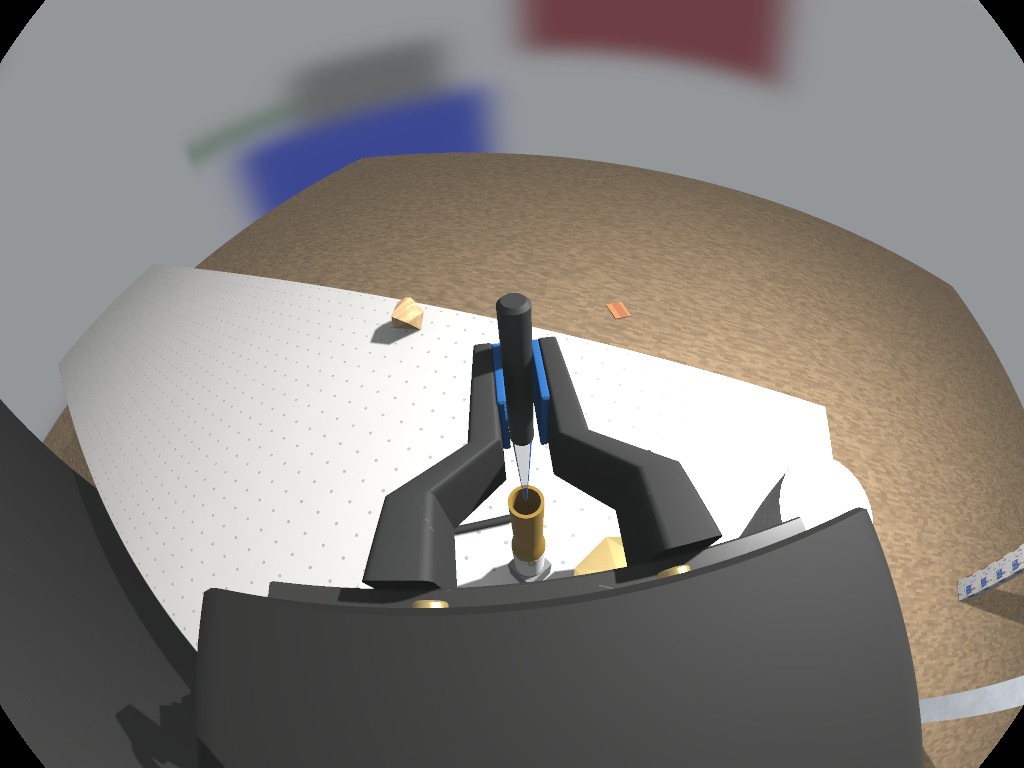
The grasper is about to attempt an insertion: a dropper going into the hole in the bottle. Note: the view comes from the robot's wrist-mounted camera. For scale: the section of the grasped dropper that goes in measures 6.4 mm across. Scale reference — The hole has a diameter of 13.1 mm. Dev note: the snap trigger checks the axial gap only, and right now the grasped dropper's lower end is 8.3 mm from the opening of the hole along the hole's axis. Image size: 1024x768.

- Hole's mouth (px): (526, 501)
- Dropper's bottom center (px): (525, 499)
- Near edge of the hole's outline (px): (526, 514)
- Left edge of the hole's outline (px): (511, 502)
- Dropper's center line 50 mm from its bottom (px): (521, 436)
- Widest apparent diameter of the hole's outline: 29 px
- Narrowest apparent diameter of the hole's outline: 27 px
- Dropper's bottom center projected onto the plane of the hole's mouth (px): (526, 506)
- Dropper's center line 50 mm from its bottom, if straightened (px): (521, 436)

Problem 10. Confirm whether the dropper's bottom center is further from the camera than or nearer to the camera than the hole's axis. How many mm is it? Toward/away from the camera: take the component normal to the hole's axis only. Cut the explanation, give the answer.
Nearer, 2.6 mm

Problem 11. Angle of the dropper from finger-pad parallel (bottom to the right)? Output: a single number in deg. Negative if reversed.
0.0
